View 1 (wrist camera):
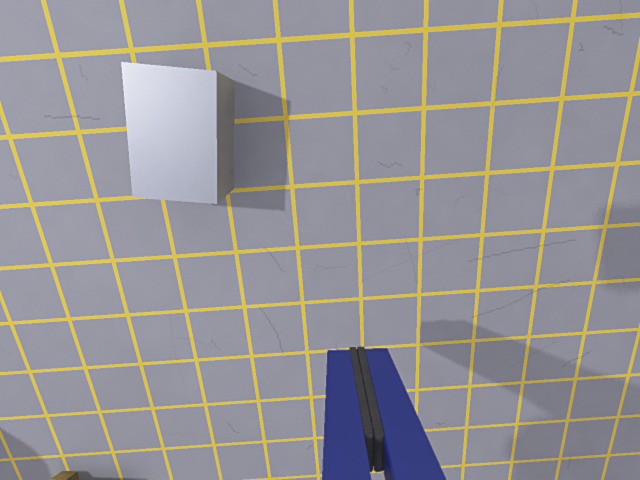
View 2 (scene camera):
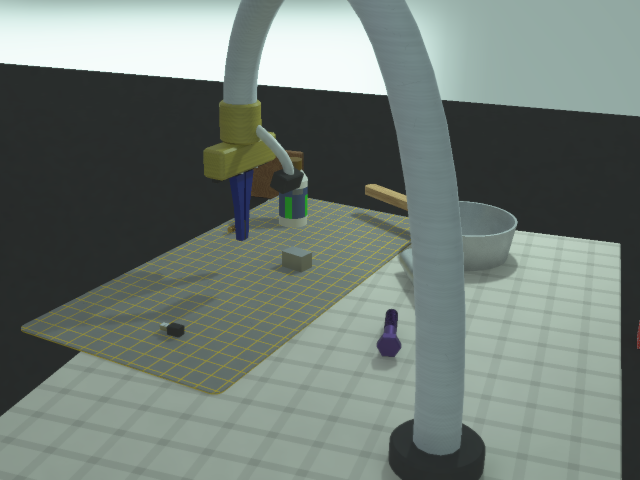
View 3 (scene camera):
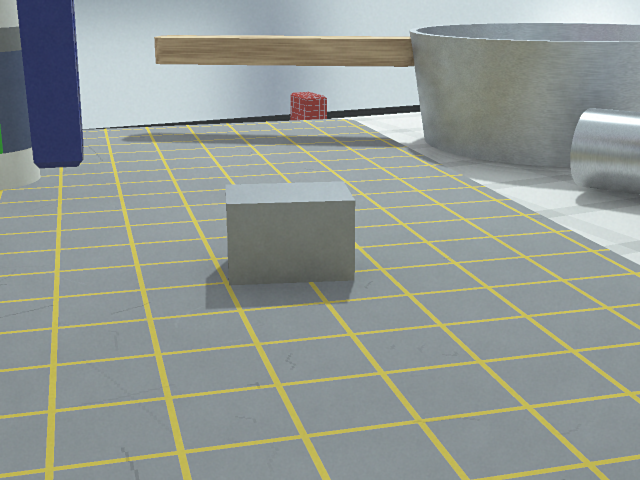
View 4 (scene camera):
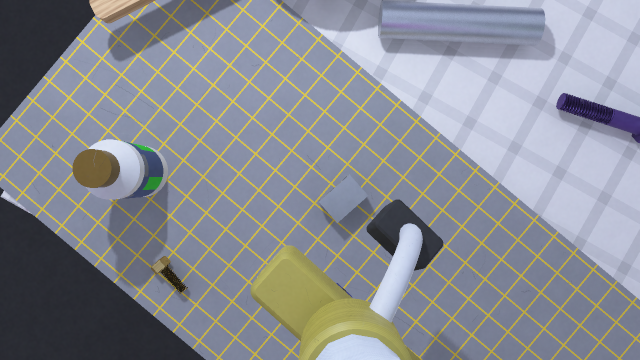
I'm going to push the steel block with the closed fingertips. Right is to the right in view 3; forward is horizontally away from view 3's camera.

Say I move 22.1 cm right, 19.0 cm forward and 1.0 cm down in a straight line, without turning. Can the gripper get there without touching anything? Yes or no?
Yes
